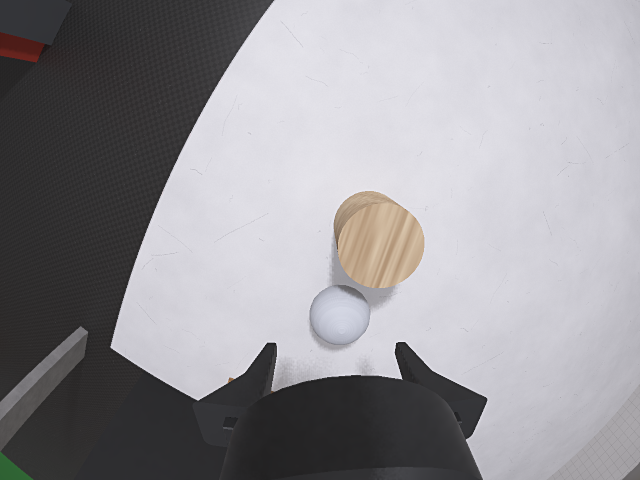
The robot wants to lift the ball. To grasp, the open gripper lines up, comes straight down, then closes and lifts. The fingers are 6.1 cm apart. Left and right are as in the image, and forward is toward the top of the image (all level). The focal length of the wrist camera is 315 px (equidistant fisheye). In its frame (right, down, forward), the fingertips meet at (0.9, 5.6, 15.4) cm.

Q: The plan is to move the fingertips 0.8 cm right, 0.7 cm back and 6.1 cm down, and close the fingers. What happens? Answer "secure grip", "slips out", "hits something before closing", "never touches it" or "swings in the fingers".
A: slips out

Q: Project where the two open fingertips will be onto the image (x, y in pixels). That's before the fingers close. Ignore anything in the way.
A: (299, 305) and (386, 305)

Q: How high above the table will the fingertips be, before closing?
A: 3.2 cm

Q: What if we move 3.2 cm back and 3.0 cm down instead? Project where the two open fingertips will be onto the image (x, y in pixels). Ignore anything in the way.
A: (285, 361) and (380, 361)

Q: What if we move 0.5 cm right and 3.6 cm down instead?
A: (291, 314) and (390, 314)
